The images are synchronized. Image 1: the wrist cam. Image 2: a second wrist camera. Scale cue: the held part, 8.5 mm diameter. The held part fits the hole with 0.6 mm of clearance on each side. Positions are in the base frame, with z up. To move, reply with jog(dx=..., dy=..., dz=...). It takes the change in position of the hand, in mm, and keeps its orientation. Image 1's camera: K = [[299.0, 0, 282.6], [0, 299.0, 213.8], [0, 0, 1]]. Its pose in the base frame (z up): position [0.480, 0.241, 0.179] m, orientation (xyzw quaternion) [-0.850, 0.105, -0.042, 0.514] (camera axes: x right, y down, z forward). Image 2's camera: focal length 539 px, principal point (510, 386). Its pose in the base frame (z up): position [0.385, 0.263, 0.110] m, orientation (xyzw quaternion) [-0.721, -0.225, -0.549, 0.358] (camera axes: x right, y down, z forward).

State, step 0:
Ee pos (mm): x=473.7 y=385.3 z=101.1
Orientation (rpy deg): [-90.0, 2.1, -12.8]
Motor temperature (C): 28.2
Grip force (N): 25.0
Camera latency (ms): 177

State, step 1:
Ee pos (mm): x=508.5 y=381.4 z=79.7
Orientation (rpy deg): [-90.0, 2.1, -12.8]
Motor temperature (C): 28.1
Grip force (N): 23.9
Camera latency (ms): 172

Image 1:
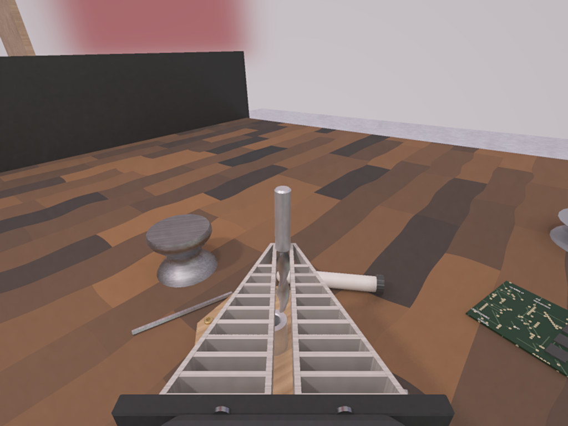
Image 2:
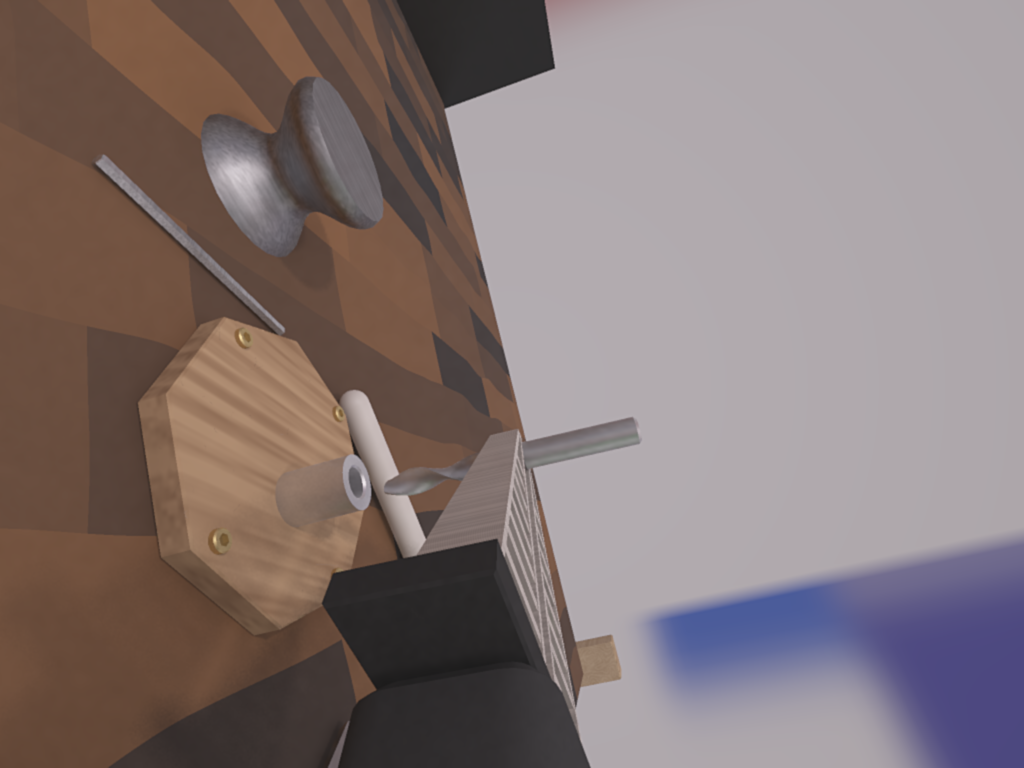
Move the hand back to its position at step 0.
jog(dx=-34.8, dy=3.9, dz=21.4)
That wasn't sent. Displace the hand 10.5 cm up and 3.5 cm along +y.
jog(dx=0.0, dy=35.0, dz=105.0)
